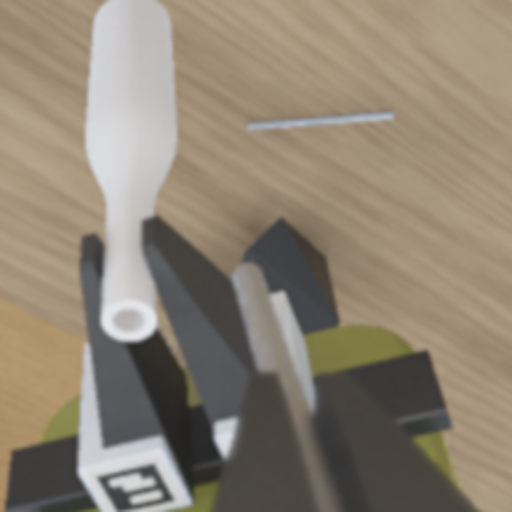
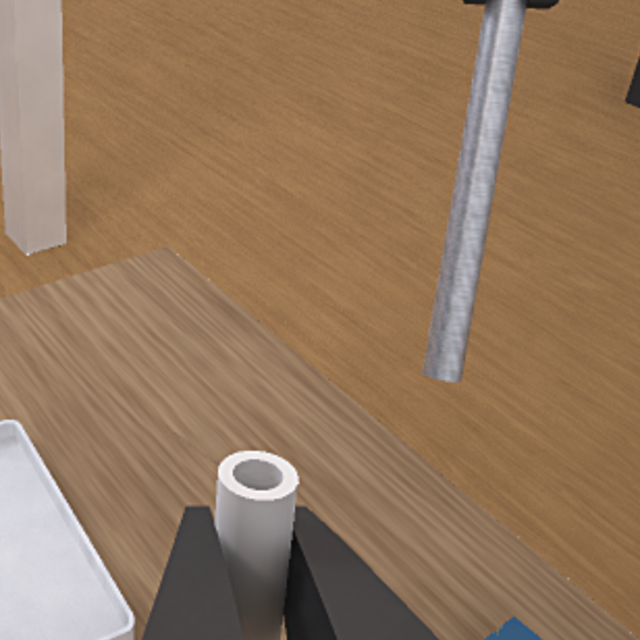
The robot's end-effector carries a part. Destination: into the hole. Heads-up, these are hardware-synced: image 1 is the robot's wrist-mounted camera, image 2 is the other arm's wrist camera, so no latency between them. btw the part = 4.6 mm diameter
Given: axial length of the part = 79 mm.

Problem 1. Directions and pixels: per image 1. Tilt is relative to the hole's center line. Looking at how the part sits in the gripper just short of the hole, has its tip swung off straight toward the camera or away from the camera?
Its tip has swung 21° away from the camera.

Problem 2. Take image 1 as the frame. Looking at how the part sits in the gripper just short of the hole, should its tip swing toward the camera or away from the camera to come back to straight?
Its tip should swing 21° toward the camera.

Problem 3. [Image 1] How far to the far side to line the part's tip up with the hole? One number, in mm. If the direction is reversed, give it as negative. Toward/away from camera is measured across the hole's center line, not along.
15.5

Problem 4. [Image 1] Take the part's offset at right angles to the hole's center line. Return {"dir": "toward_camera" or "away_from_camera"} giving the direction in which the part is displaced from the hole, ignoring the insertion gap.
{"dir": "toward_camera"}

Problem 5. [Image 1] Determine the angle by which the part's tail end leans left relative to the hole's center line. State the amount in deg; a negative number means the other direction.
-2

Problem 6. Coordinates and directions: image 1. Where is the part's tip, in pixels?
(247, 277)

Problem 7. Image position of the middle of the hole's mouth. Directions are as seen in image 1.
(129, 320)

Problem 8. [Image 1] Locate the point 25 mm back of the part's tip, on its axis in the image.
(269, 345)

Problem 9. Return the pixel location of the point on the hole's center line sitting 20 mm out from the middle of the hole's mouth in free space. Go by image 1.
(128, 412)

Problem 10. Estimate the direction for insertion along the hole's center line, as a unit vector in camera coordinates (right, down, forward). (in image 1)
[0.04, -0.51, 0.86]

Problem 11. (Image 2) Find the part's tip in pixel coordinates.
(441, 377)

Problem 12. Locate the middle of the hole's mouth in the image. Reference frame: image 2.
(257, 474)

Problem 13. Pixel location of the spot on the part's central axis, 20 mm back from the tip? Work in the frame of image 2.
(469, 214)

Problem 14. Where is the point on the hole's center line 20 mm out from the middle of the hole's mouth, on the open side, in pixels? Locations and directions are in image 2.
(271, 323)

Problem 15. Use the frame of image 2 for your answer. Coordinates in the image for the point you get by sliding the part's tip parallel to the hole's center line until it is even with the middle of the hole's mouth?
(432, 428)

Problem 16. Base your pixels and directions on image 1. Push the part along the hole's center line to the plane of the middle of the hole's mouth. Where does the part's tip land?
(243, 245)
